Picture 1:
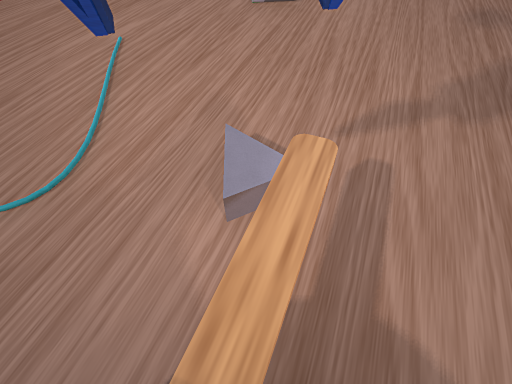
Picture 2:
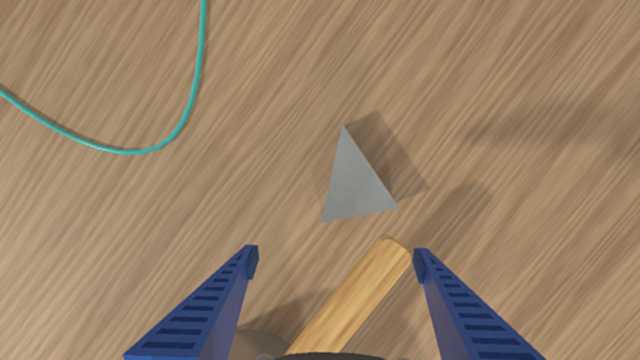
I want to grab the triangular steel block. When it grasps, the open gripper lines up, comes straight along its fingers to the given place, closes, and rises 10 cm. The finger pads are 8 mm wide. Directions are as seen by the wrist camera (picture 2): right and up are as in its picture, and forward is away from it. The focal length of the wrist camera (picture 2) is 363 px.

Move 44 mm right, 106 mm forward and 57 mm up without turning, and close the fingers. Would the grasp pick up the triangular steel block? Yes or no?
No

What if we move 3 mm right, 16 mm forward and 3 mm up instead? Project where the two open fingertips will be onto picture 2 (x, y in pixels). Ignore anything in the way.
[269, 239] and [409, 242]

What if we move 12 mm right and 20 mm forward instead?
[288, 244] and [426, 246]
